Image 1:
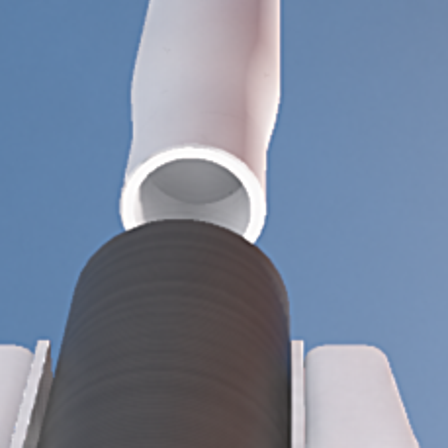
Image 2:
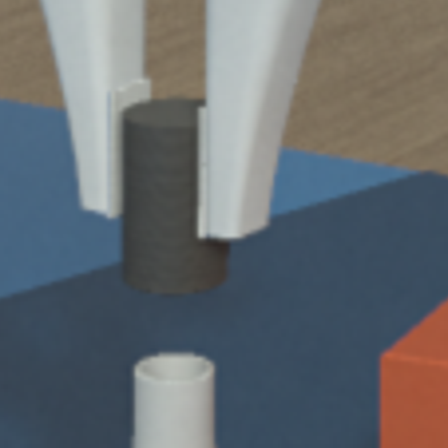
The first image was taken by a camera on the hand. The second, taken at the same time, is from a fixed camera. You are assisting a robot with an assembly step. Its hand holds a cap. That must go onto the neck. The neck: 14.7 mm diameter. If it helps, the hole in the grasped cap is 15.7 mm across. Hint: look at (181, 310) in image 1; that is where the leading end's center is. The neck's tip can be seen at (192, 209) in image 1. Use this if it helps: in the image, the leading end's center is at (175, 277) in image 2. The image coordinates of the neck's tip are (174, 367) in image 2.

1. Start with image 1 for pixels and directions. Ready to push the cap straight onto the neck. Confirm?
Yes. It's lined up and straight, so push it straight on.
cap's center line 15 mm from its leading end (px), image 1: (168, 422)
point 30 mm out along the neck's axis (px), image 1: (170, 402)
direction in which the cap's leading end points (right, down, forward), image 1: [0.00, -0.37, 0.93]
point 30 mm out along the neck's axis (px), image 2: (175, 212)
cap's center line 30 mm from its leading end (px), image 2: (175, 120)
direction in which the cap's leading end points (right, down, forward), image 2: [-0.04, 0.98, 0.20]
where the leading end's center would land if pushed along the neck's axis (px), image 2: (174, 367)
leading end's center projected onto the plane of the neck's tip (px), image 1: (192, 209)
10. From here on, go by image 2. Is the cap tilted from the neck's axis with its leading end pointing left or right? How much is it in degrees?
0 degrees
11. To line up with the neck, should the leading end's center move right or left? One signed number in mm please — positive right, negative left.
-0.1
